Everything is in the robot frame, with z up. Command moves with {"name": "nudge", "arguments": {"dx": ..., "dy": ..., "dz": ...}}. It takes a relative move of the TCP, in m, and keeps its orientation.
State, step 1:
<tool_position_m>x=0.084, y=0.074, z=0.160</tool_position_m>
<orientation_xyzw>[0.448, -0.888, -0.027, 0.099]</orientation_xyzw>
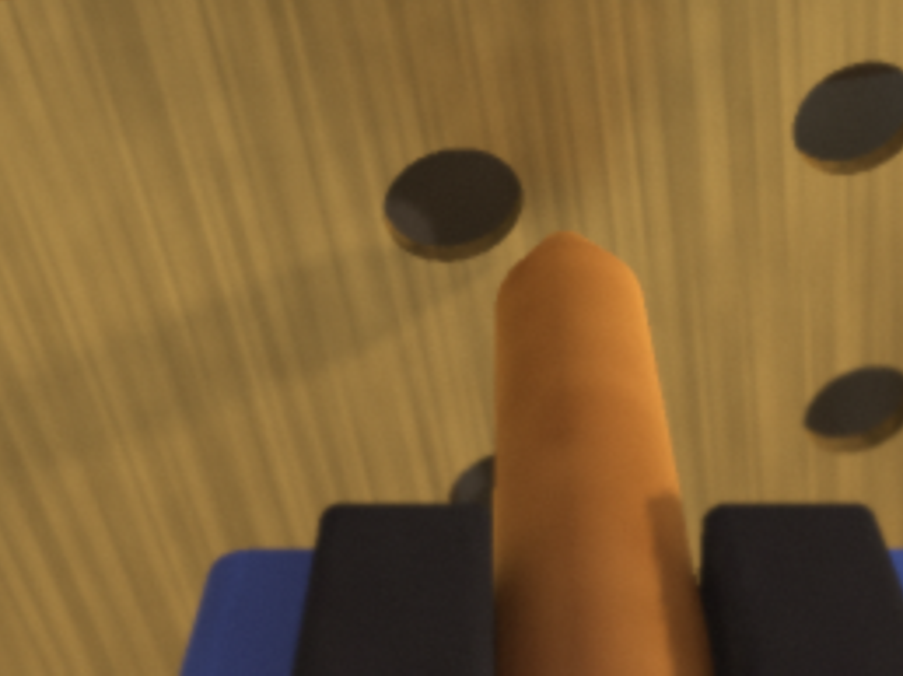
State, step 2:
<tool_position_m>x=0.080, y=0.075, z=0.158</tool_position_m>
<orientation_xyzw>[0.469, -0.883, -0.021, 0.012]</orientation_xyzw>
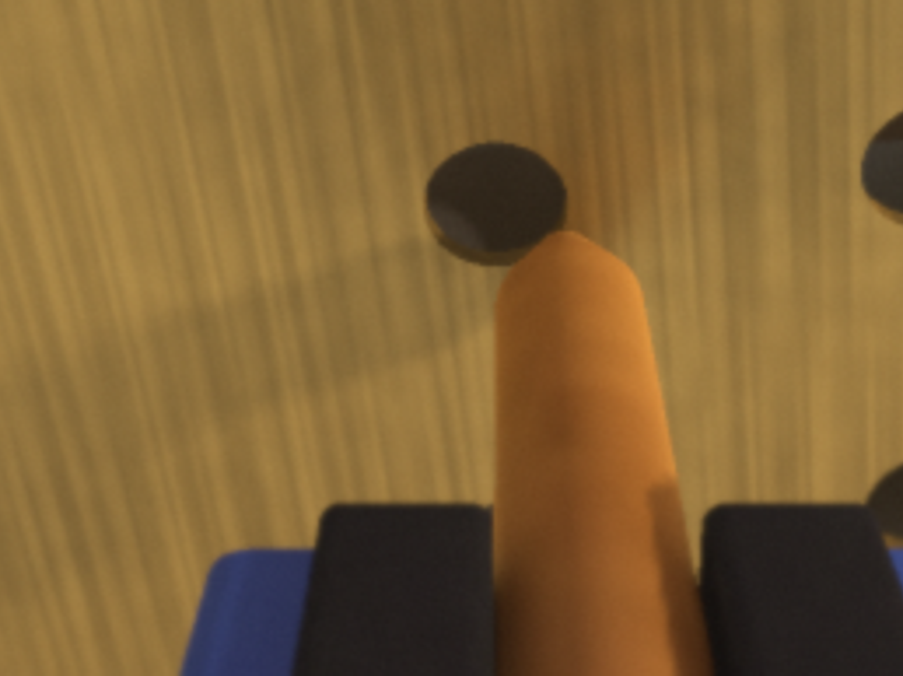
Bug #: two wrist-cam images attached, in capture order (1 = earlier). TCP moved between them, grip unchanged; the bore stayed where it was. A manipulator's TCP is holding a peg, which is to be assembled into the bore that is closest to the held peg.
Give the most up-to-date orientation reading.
[0.469, -0.883, -0.021, 0.012]

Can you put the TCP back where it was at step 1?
{"name": "nudge", "arguments": {"dx": 0.004, "dy": -0.001, "dz": 0.002}}

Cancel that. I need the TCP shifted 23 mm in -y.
{"name": "nudge", "arguments": {"dx": 0.000, "dy": -0.023, "dz": 0.000}}
